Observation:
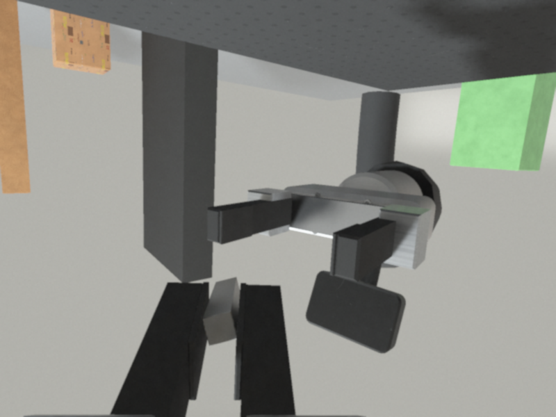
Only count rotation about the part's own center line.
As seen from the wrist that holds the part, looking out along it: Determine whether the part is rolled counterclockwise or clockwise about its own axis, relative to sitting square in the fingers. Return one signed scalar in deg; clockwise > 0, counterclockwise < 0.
-16
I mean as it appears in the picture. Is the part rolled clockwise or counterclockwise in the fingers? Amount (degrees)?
Counterclockwise, 16 degrees
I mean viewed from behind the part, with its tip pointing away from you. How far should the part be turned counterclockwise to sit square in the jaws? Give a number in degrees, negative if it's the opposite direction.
-16
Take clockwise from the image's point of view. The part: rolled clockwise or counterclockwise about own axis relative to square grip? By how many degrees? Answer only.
Counterclockwise, 16 degrees
